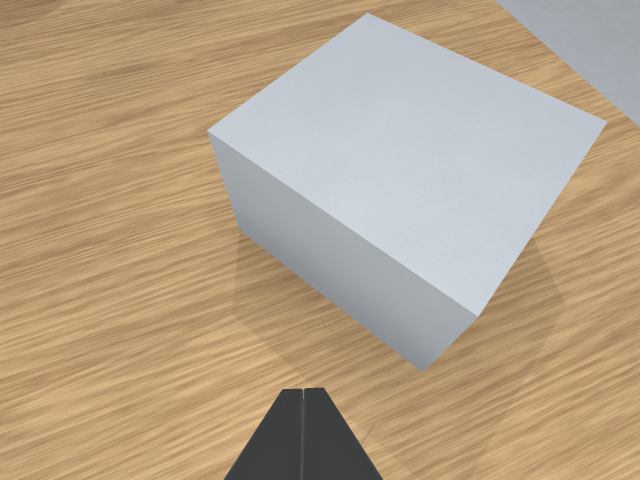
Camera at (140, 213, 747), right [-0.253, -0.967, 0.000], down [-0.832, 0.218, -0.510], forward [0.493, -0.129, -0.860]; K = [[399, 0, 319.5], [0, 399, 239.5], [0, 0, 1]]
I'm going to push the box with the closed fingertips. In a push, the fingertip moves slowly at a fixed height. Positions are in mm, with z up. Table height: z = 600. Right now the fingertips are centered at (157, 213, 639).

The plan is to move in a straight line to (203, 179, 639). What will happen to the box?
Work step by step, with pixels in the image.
The push goes from (303, 398) to (375, 223).
In the image, it goes mostly up.
The center of mass is at (393, 184). Projected to the push's height, it's at (398, 167).
The push's line passes through the center of mass.
Pushing up, through the center of mass, slides it with almost no turn.
Answer: It slides along with almost no turn.
